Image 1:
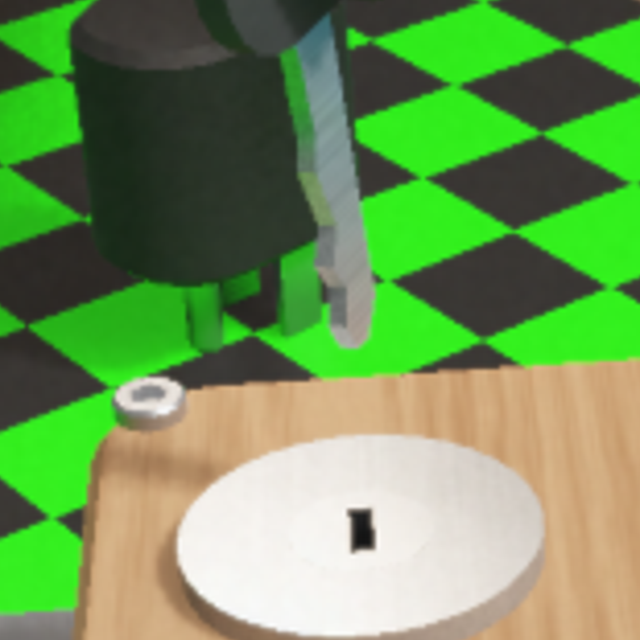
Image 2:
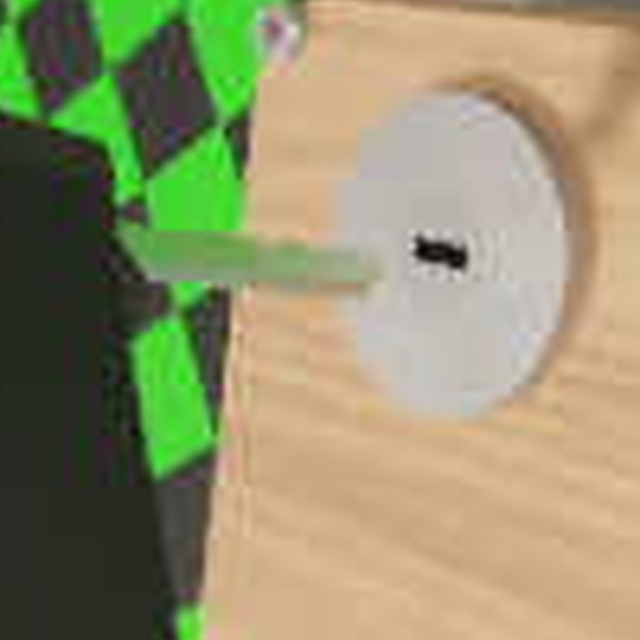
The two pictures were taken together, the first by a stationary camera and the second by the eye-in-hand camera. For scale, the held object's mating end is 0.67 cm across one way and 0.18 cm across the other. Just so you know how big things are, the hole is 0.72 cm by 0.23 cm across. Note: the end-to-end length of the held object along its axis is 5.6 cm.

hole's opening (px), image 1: (361, 530)
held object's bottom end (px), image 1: (354, 342)
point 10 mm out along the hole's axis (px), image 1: (353, 434)
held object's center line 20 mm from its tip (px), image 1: (319, 139)
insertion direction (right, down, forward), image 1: [0.00, 0.85, 0.53]
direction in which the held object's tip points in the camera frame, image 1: [0.08, 0.83, 0.55]
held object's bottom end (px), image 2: (375, 271)
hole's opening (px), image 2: (440, 253)
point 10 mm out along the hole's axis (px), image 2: (365, 253)
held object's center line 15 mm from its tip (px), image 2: (250, 259)
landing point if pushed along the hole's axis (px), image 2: (491, 270)
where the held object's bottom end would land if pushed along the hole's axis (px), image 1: (366, 487)
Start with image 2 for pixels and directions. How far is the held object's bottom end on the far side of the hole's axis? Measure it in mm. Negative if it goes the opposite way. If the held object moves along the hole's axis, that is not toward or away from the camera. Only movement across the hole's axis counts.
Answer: -7
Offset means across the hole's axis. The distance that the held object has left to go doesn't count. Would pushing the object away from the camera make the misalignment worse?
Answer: No
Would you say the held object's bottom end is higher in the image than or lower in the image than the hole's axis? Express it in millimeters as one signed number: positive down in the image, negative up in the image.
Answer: 2
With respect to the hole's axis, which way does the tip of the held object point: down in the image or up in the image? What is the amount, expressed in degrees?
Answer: 4° down
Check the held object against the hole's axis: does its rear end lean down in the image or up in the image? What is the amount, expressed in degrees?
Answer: 4° up
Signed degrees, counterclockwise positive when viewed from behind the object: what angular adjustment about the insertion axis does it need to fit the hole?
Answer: +27
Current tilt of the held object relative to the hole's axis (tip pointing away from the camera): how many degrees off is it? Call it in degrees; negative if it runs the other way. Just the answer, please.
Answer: 0
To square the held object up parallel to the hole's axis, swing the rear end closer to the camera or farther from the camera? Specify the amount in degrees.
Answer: 0°
